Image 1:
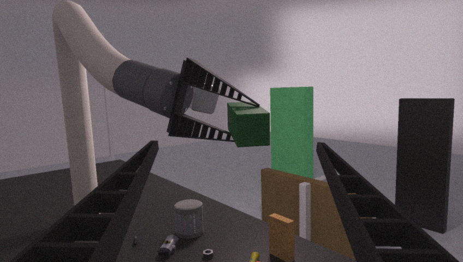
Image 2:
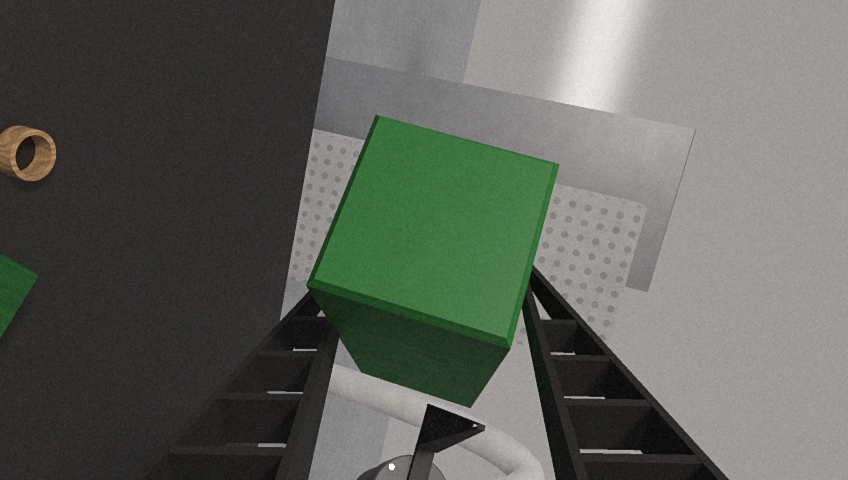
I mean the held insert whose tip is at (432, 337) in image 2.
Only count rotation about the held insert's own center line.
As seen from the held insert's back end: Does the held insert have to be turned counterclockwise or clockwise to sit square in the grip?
Counterclockwise

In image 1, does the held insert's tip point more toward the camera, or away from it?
Toward

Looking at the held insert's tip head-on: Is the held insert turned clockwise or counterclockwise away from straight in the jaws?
Counterclockwise

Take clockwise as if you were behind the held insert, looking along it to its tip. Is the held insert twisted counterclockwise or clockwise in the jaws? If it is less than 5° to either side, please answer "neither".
Clockwise

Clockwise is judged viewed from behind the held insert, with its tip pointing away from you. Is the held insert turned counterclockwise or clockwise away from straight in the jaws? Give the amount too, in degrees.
Clockwise, 17°
